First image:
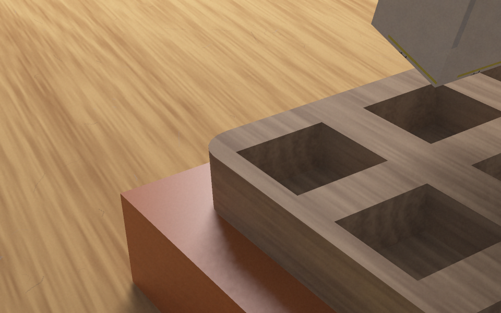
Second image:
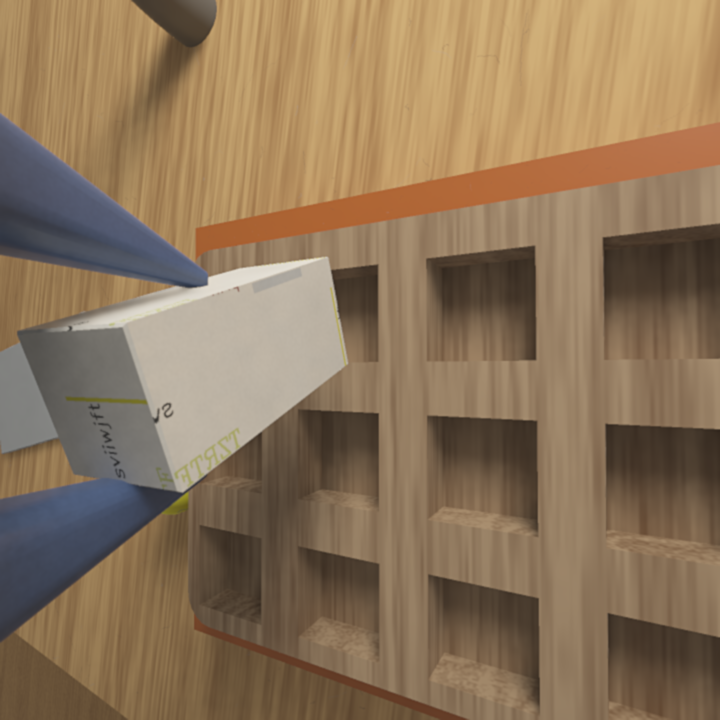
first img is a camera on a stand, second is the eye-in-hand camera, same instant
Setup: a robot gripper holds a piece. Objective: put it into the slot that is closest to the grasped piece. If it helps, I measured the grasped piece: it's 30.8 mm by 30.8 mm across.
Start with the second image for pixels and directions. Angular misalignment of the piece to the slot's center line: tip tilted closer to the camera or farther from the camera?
farther
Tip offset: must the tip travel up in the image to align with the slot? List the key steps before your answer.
Tip at (294, 314), slot at (336, 315)
Gap along the axis ≈ 23.2 mm
Pushed straight in, it lands at (334, 321)
Its miss has a component of 6.0 px down in the image
Scale that way ≈ 2.95 px/mm
Offset = 6.0 / 2.95 = 2.0 mm
Answer: yes
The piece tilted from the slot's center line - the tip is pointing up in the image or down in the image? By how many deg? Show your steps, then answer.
Tip at (294, 314)
50 mm back along its center line: (162, 378)
If it were straight, that would be at (146, 289)
The difference has a component of 84.4 px down in the image
At about 4.87 px/mm, that's 84.4 / 4.87 = 17.3 mm
Its back end leans asin(17.3 / 50) = 20° that way, so its tip points up in the image
Answer: 20° up
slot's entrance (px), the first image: (434, 110)
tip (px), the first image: (440, 44)
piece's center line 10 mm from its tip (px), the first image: (450, 17)
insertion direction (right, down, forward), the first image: [0.06, 0.88, 0.48]
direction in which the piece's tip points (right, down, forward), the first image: [-0.15, 0.69, 0.71]
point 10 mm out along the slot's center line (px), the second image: (320, 312)
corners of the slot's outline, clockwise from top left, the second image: (298, 273), (378, 264), (378, 362), (298, 362)
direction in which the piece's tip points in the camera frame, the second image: [0.43, -0.34, 0.84]
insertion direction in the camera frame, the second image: [0.47, 0.02, 0.88]
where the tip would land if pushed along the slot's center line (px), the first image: (437, 113)
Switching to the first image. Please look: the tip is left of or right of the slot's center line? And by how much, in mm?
1.0 mm right
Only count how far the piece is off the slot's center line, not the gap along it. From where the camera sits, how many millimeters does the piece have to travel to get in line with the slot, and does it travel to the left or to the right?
1.0 mm, to the left
